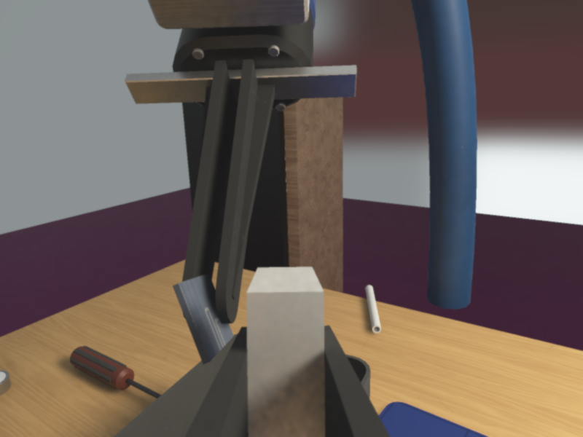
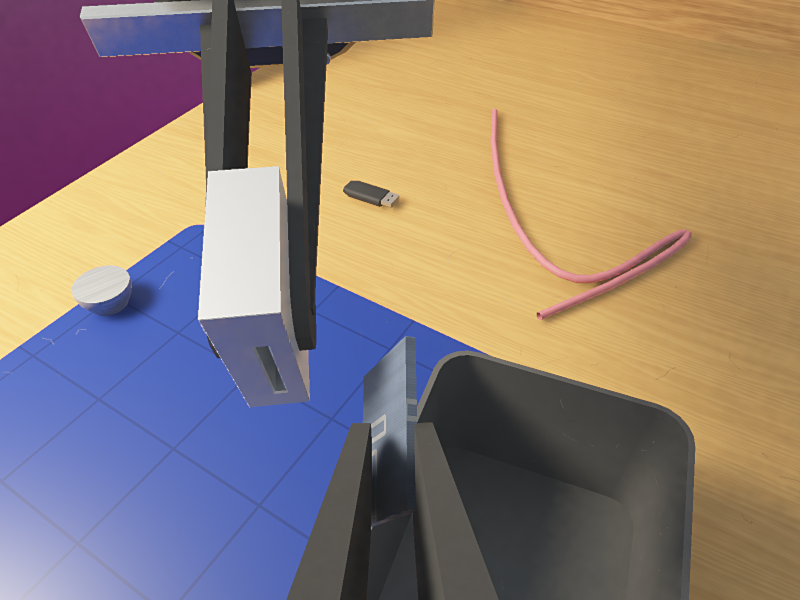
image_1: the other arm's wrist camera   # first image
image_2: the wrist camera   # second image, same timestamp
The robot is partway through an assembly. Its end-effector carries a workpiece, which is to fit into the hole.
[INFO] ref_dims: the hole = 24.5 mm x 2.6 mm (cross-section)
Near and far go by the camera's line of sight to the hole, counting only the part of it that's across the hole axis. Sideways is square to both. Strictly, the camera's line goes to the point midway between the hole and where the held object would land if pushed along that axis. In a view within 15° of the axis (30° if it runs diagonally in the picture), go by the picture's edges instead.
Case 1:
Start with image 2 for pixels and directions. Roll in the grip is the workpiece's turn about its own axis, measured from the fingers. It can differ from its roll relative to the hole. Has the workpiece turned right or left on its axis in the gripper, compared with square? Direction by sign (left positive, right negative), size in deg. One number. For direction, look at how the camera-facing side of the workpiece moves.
-22
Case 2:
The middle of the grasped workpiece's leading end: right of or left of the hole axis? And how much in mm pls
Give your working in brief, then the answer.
Leading end at (387, 357), hole at (271, 371)
Gap along the axis ≈ 3.6 mm
Pushed straight in, it lands at (385, 342)
Its miss has a component of 115.5 px right
Scale that way ≈ 4.66 px/mm
Offset = 115.5 / 4.66 = 24.8 mm
So: 24.8 mm right
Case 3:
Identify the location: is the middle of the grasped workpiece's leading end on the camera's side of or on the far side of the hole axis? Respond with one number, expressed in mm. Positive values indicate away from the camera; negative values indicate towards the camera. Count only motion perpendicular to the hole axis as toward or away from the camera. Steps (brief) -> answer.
Image 2: leading end at (387, 357), hole at (271, 371)
Image 1: leading end at (190, 323), hole at (280, 359)
Let g be the gap along the axis, d the offset away from image 2's camera, and s the offset to the right in image 2
s ≈ 24.8 mm
In image 2 it looks -2.3 mm out along the axis: 0.91 g + 0.41 d - 0.04 s = -2.3
In image 1 it looks 9.2 mm out along the axis: 0.33 g - 0.94 d - 0.1 s = 9.2
Solving: g = 3.6 mm, d = -11.2 mm
So: -11.2
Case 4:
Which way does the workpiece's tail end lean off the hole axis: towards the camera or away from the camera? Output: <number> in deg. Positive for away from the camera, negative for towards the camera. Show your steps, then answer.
Leading end at (387, 357)
30 mm back along its center line: (387, 508)
If it were straight, that would be at (403, 506)
The difference has a component of 2.4 px away from the camera
At about 1.25 px/mm, that's 2.4 / 1.25 = 1.9 mm
Its tail end leans asin(1.9 / 30) = 4° that way, so its leading end points towards the camera
So: 4
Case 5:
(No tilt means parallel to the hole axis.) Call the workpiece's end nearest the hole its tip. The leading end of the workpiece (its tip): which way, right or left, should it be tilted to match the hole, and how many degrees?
Left, 5°
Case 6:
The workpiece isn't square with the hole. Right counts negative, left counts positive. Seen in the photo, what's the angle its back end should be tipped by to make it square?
-5°
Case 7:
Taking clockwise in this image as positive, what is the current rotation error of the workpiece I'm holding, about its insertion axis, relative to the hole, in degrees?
+22°
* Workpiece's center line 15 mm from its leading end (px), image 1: (205, 314)
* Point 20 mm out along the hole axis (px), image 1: (281, 338)
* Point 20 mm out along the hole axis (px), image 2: (272, 461)
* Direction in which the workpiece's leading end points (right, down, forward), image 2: [-0.01, -0.89, 0.46]
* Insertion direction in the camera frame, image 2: [-0.11, -0.86, 0.50]
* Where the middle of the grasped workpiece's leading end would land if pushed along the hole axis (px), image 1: (188, 327)
